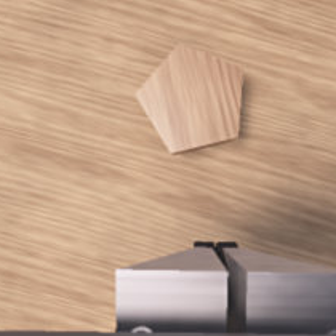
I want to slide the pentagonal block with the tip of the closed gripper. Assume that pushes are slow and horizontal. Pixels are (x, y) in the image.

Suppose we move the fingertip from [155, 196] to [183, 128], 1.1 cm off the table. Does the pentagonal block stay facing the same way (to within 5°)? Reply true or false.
true
